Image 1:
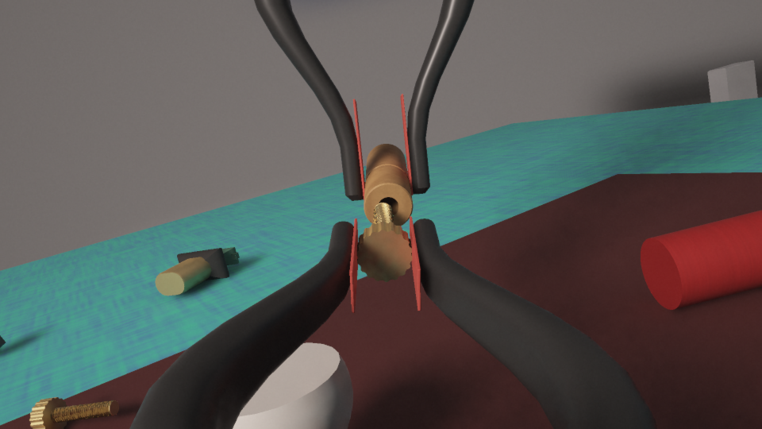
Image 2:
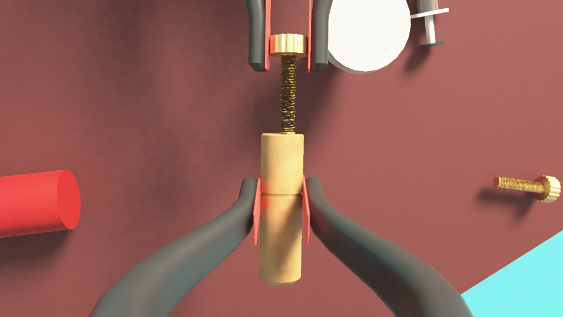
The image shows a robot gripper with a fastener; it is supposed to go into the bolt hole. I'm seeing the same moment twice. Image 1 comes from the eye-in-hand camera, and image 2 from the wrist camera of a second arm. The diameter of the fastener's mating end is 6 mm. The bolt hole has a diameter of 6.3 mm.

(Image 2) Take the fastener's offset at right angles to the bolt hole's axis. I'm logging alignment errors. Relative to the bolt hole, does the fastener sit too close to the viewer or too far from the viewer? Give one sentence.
It sits too far from the viewer.
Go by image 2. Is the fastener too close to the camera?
No.
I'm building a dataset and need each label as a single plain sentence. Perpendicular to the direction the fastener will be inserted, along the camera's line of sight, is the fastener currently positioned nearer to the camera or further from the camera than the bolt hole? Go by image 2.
It is positioned further from the camera.
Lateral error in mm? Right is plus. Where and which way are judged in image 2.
1.7 mm
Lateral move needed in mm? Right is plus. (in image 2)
-1.7 mm
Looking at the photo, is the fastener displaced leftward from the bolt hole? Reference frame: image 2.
No
